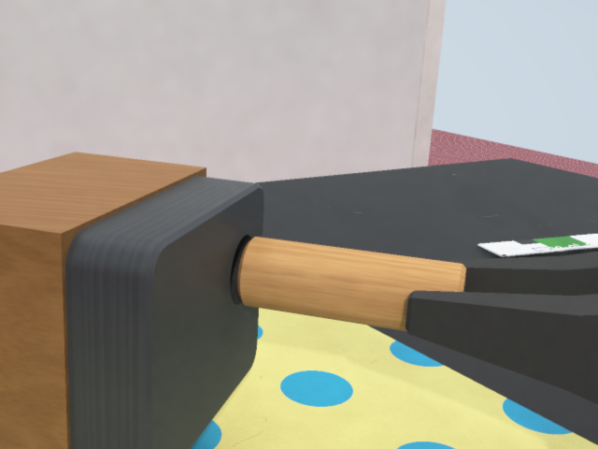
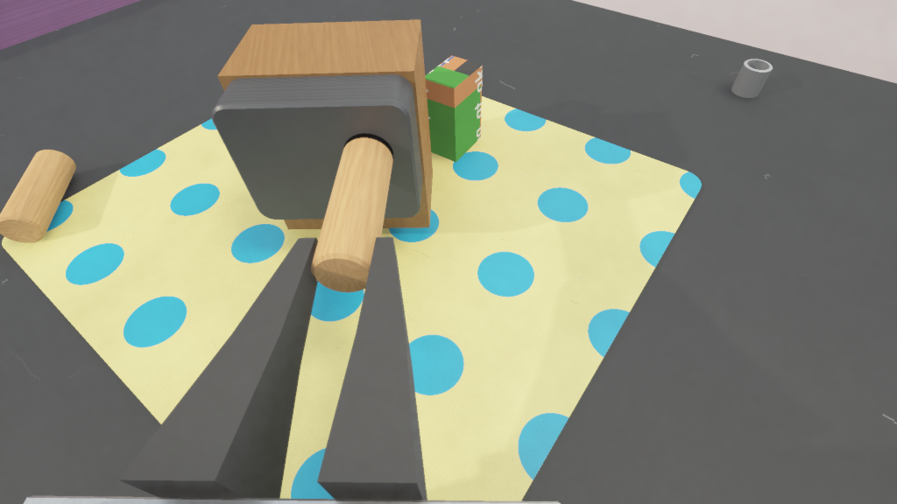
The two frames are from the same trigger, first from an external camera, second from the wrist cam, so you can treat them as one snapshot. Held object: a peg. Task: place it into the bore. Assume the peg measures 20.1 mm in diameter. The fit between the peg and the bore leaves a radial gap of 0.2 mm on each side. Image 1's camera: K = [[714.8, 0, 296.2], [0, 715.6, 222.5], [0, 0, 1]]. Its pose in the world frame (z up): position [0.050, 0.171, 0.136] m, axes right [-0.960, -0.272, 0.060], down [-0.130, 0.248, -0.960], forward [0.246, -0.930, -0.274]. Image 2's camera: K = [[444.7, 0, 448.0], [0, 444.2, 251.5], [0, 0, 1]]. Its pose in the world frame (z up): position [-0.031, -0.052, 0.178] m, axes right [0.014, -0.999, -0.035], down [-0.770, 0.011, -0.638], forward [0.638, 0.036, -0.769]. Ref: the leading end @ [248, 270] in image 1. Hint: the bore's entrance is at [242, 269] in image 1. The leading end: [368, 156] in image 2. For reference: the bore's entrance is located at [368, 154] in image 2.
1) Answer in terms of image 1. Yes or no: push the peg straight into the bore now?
Yes. It's lined up and straight, so push it straight in.
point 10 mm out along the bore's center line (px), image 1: [275, 274]
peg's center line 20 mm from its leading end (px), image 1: [315, 280]
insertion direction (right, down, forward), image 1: [-0.96, -0.13, 0.25]
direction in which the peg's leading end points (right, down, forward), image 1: [-0.96, -0.12, 0.25]
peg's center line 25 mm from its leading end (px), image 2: [359, 199]
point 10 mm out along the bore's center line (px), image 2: [365, 170]
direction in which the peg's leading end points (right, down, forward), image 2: [0.02, -0.76, 0.65]
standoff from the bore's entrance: 1.7 mm
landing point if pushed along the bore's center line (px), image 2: [368, 154]
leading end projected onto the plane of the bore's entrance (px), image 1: [242, 269]
